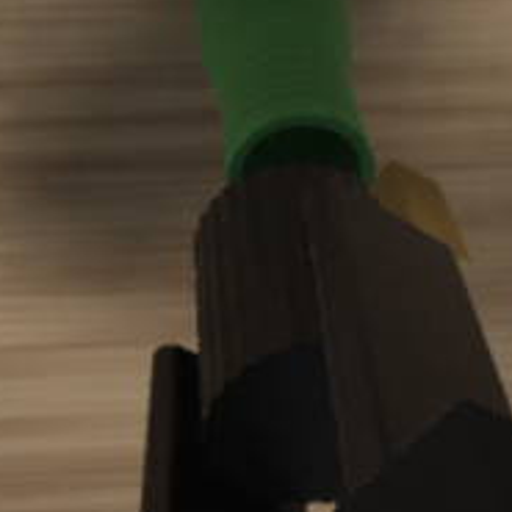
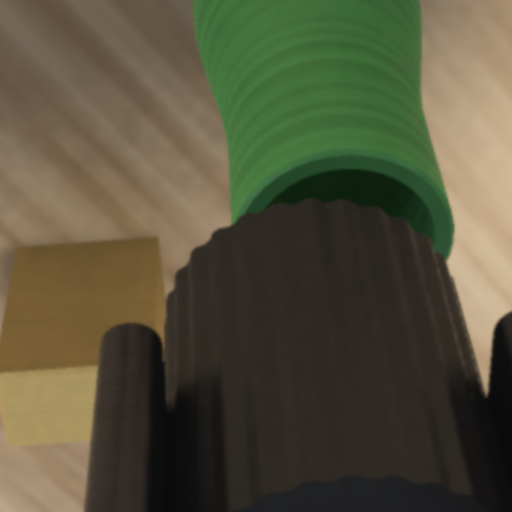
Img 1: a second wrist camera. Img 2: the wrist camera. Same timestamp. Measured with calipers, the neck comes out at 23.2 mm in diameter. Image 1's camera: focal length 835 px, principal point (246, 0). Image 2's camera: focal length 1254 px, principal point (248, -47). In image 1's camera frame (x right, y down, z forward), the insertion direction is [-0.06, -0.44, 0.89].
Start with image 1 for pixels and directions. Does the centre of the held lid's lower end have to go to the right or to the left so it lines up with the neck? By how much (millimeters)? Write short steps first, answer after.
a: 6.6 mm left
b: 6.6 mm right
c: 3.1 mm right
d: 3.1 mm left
Leading end at (290, 240), neck at (301, 176)
Gap along the axis ≈ 10.1 mm
Pushed straight on, it lands at (283, 194)
Its miss has a component of 20.4 px to the left
Scale that way ≈ 6.48 px/mm
Offset = 20.4 / 6.48 = 3.1 mm
So: c

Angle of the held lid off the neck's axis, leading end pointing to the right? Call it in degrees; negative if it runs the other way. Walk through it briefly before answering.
Leading end at (290, 240)
20 mm back along its center line: (312, 354)
If it were straight, that would be at (308, 354)
The difference has a component of 4.0 px to the right
At about 8.13 px/mm, that's 4.0 / 8.13 = 0.5 mm
Its back end leans asin(0.5 / 20) = 1° that way, so its leading end points to the left
So: -1

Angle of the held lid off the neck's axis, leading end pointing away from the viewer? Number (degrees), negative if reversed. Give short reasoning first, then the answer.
Leading end at (290, 240)
20 mm back along its center line: (312, 354)
If it were straight, that would be at (308, 354)
The difference has a component of 0.7 px away from the viewer
At about 5.7 px/mm, that's 0.7 / 5.7 = 0.1 mm
Its back end leans asin(0.1 / 20) = 0° that way
So: 0

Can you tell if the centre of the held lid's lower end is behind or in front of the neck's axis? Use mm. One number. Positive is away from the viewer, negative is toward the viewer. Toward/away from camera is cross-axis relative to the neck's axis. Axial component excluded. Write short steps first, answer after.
Image 1: leading end at (290, 240), neck at (301, 176)
Image 2: leading end at (311, 313), neck at (343, 243)
Let g be the gap along the axis, d the offset away from image 1's camera, and s the offset to the right in image 1
s ≈ -3.1 mm
In image 1 it looks 8.6 mm out along the axis: 0.63 g + 0.78 d + 0.01 s = 8.6
In image 2 it looks -4.2 mm across the axis (right is positive): -0.8 d + 0.6 s = -4.2
Solving: g = 10.1 mm, d = 2.9 mm
So: 2.9
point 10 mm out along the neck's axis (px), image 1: (309, 220)
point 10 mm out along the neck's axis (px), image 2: (355, 311)
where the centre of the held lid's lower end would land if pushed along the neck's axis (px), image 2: (302, 243)

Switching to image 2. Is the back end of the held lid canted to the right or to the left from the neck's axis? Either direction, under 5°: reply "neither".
neither
